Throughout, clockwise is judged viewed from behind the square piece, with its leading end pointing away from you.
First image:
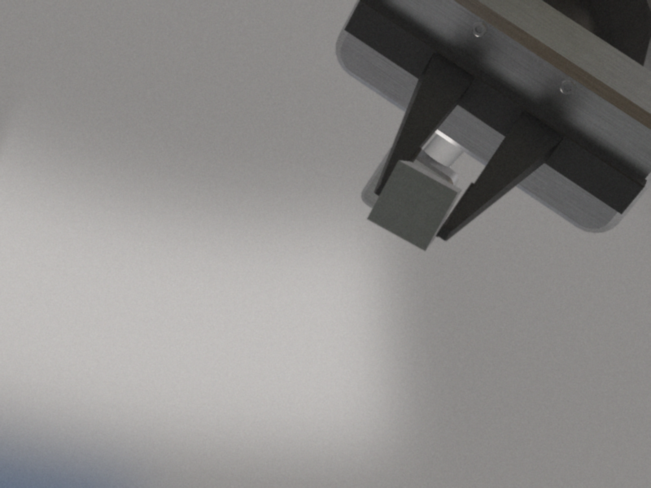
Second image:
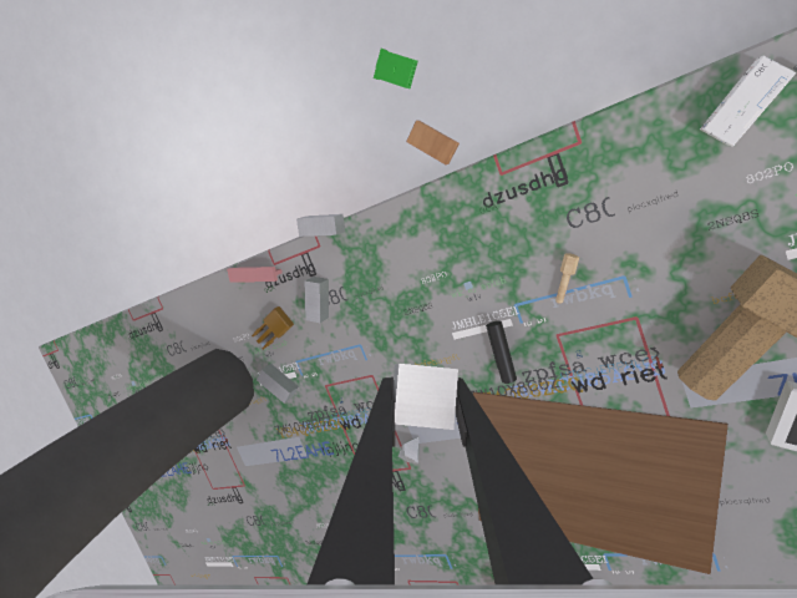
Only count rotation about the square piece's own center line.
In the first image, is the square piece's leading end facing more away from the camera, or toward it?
Toward

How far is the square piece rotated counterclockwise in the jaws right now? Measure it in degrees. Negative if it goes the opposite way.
-5.4

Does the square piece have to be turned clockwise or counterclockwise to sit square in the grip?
Counterclockwise
